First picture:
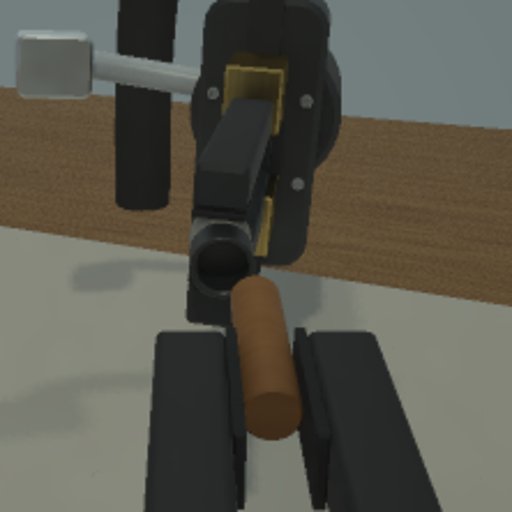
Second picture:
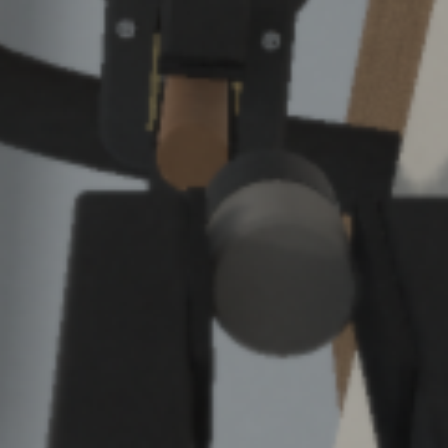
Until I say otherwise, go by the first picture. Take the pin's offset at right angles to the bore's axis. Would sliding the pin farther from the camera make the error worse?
No
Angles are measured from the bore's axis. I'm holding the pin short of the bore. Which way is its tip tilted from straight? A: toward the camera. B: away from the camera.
A
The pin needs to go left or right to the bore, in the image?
Left
